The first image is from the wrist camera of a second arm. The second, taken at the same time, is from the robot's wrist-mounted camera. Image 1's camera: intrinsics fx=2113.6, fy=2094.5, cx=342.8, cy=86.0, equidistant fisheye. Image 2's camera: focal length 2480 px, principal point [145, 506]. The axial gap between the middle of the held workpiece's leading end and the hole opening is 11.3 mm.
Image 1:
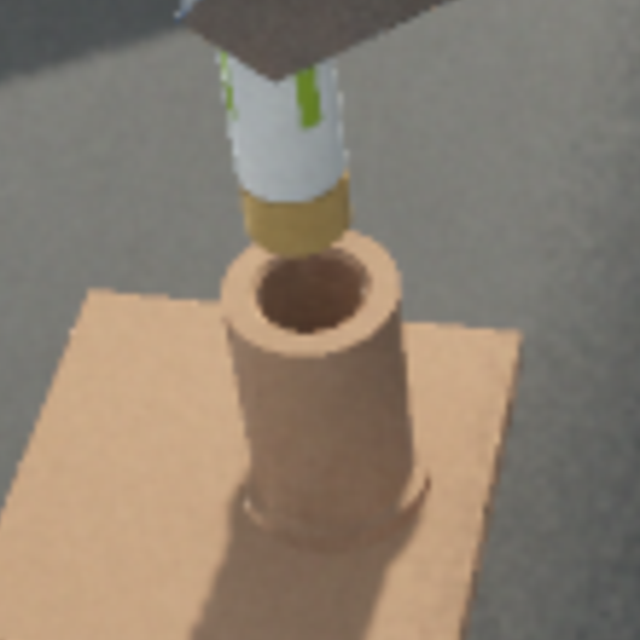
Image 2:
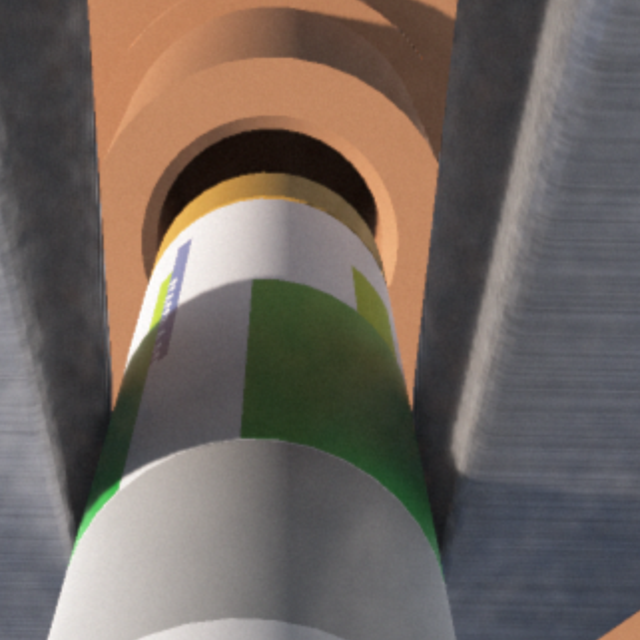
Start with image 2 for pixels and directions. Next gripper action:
It's lined up and straight, so slide it straight in.
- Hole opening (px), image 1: [310, 288]
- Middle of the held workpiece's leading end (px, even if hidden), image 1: [299, 224]
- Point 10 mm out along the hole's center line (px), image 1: [302, 232]
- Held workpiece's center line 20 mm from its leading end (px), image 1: [282, 99]
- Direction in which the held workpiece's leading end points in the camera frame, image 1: [0.08, 0.76, 0.65]
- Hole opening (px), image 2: [269, 243]
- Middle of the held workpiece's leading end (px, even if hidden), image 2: [268, 285]
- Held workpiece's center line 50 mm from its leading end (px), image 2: [257, 551]
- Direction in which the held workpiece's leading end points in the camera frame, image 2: [0.06, -0.28, 0.96]
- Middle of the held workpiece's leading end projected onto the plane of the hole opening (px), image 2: [269, 248]
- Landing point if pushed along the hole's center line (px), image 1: [307, 288]
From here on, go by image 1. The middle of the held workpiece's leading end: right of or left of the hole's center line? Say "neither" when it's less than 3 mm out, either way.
neither
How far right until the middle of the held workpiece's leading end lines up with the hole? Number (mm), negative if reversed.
0
